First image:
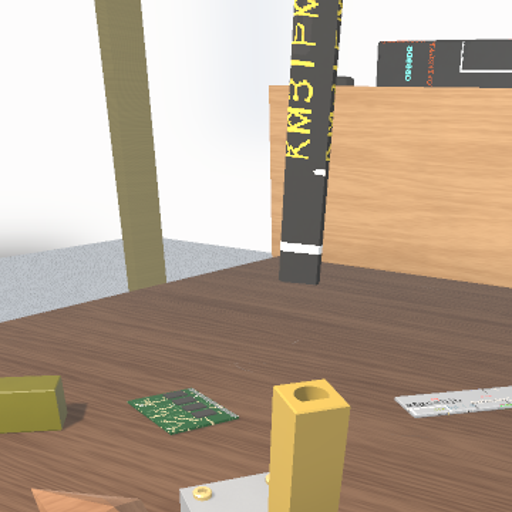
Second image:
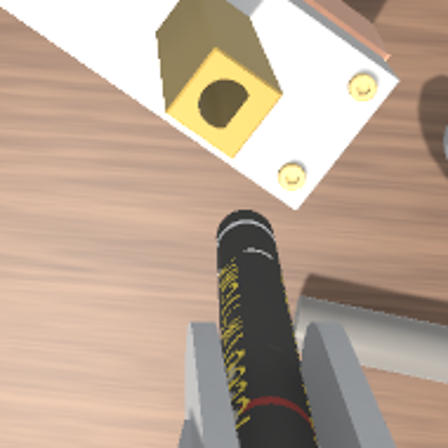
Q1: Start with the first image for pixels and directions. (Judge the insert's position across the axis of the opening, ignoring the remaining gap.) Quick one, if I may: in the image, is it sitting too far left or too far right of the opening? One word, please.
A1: left

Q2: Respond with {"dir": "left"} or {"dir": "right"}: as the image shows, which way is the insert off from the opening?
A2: {"dir": "left"}

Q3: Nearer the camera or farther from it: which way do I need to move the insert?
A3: Farther from it.

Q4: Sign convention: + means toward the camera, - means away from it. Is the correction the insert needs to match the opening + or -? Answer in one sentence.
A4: The correction is -.

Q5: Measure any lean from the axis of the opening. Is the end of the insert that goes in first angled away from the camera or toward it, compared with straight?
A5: toward
